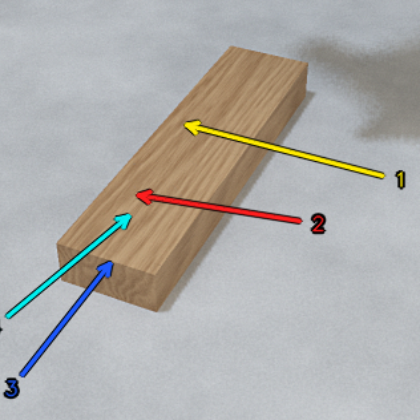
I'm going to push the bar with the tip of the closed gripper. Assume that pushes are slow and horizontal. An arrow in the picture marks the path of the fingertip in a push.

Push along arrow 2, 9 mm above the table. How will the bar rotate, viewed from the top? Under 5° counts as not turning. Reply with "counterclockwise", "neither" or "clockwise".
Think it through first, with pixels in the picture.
The push goes from (299, 221) to (139, 195).
In the picture, it goes mostly left.
The center of mass is at (199, 158).
The push's line passes below the center of mass.
Pushing left, below the center of mass, turns it clockwise.
Answer: clockwise
